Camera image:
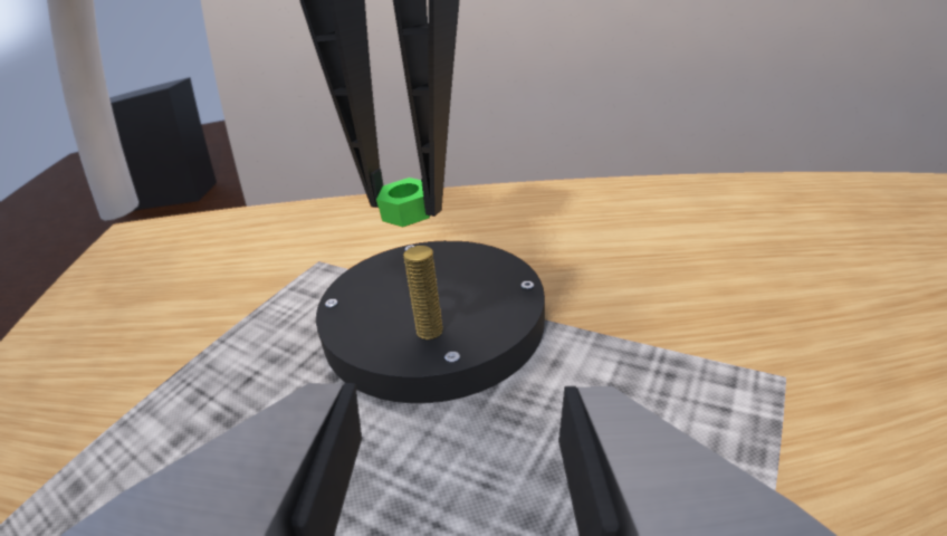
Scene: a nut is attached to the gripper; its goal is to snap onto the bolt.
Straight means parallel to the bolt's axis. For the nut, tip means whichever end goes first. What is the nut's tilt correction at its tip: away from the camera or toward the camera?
The tip needs 3° toward the camera.
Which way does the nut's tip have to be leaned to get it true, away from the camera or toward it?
Toward
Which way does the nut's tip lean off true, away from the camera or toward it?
Away
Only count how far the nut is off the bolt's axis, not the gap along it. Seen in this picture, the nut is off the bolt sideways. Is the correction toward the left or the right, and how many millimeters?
Toward the right, 1.5 mm
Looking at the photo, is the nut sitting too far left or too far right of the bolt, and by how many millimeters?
Too far left, 1.5 mm
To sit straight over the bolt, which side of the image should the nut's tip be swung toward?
Left
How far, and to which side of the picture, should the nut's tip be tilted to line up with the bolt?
3° to the left
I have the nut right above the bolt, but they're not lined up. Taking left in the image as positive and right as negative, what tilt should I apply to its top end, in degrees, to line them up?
-3°
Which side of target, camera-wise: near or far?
Far.
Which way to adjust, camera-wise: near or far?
Near.
